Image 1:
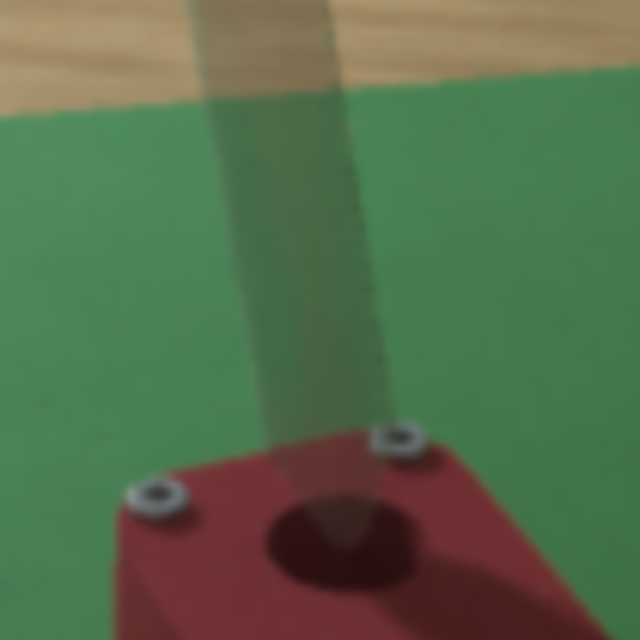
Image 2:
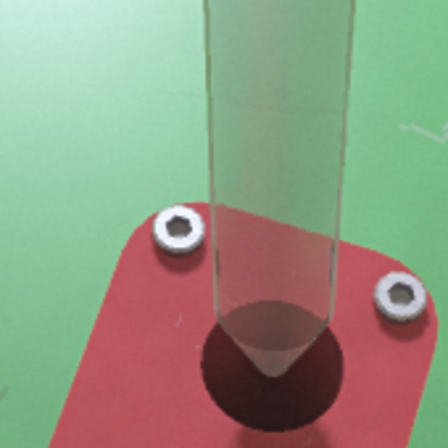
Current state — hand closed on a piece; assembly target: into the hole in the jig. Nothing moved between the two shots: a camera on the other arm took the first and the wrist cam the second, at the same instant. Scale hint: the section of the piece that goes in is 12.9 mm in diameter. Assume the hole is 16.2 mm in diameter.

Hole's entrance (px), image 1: (347, 543)
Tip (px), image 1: (348, 540)
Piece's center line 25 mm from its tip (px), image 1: (310, 312)
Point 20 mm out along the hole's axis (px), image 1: (355, 370)
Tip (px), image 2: (272, 364)
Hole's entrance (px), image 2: (272, 365)
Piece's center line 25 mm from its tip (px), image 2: (275, 218)
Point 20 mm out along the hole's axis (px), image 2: (289, 284)
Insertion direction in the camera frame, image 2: [-0.07, 0.36, 0.93]
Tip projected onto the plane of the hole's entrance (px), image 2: (272, 366)
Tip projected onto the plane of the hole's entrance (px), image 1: (348, 544)
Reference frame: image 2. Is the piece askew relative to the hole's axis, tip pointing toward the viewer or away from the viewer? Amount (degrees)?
10.2° toward
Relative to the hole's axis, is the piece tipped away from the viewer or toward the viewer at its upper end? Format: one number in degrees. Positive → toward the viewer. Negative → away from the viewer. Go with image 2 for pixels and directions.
-10.2
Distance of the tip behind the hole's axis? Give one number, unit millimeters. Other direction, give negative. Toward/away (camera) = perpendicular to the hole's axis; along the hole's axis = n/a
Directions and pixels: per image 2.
-0.2
